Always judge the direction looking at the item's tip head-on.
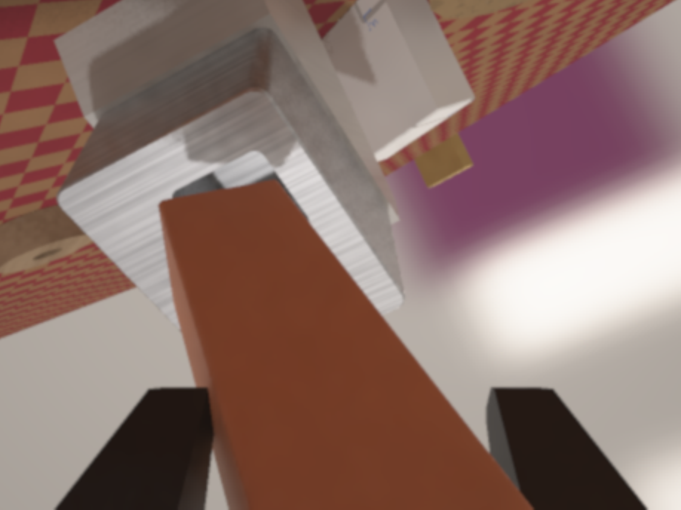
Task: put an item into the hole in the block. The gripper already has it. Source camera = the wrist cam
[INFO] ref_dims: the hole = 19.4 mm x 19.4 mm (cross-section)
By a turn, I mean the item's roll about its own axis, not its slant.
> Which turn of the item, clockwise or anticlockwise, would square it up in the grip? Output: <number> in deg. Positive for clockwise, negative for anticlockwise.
-2.5

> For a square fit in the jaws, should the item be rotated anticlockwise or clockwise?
anticlockwise
